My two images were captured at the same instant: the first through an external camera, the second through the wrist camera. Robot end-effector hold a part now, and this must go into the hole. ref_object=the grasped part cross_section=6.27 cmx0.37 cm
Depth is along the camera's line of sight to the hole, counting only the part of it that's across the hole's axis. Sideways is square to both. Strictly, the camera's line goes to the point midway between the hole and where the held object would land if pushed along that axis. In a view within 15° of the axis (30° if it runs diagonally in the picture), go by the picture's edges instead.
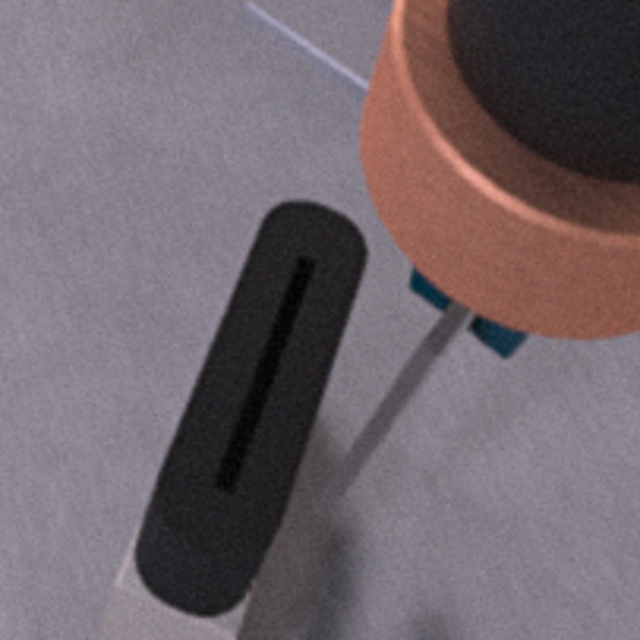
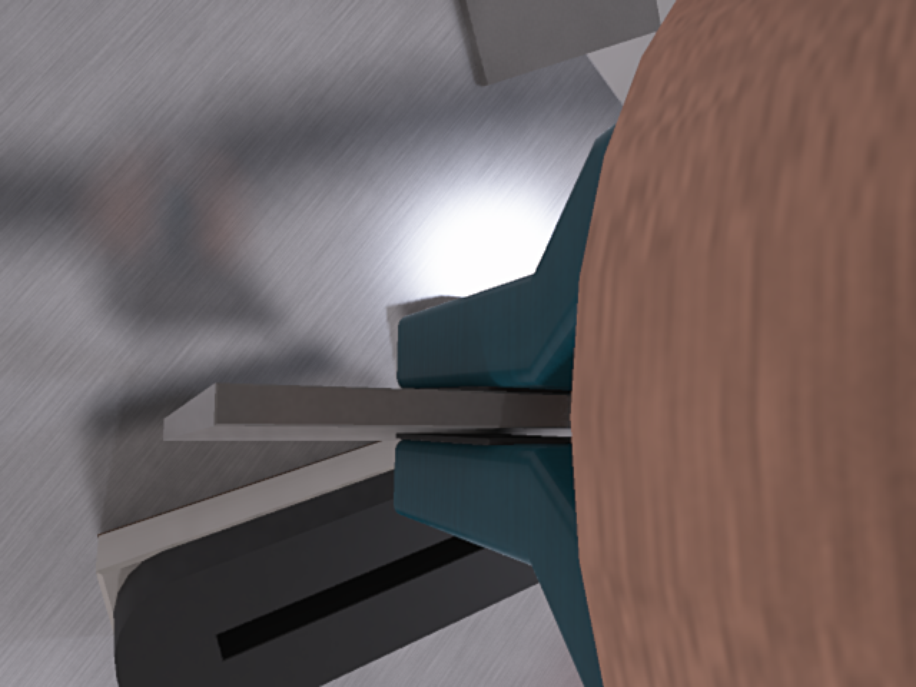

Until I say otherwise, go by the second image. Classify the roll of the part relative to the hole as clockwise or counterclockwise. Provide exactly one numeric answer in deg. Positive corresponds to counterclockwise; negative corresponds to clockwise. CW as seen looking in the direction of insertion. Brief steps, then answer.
Across its leading end, its midline runs from (341, 440) to (341, 420)
Matched to the hole, that would run from (344, 440) to (339, 421)
So it's rolled about 18° clockwise
Answer: -18
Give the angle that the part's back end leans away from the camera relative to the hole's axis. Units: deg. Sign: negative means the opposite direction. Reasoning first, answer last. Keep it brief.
Leading end at (341, 430)
50 mm back along its center line: (450, 419)
If it were straight, that would be at (452, 440)
The difference has a component of 9.0 px closer to the camera
At about 7.18 px/mm, that's 9.0 / 7.18 = 1.3 mm
Its back end leans asin(1.3 / 50) = 1° that way, so its leading end points farther from the camera
Answer: -1
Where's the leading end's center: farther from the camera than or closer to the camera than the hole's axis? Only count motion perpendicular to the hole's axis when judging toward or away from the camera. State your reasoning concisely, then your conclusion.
The second image: leading end at (341, 430), hole at (387, 577)
The first image: leading end at (393, 412), hole at (269, 365)
Let g be the gap along the axis, d the offset away from the second image's camera, and s the offset downward in the second image
s ≈ -22.4 mm
In the second image it looks -21.1 mm out along the axis: 0.39 g + 0.9 d + 0.18 s = -21.1
In the first image it looks 1.9 mm out along the axis: 0.53 g - 0.68 d + 0.51 s = 1.9
Solving: g = 0.5 mm, d = -19.2 mm
Answer: Closer
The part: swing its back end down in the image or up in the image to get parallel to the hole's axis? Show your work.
Leading end at (341, 430)
50 mm back along its center line: (450, 419)
If it were straight, that would be at (452, 440)
The difference has a component of 19.2 px up in the image
At about 7.8 px/mm, that's 19.2 / 7.8 = 2.5 mm
Its back end leans asin(2.5 / 50) = 3° that way, so its leading end points down in the image
Answer: Down
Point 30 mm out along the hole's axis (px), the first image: (298, 293)
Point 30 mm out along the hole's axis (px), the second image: (452, 616)
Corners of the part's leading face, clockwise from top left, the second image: (163, 418), (489, 422), (489, 440), (162, 440)
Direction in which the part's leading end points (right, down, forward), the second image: [-0.42, 0.13, 0.90]
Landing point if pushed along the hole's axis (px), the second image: (341, 430)
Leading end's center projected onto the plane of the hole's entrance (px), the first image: (392, 413)
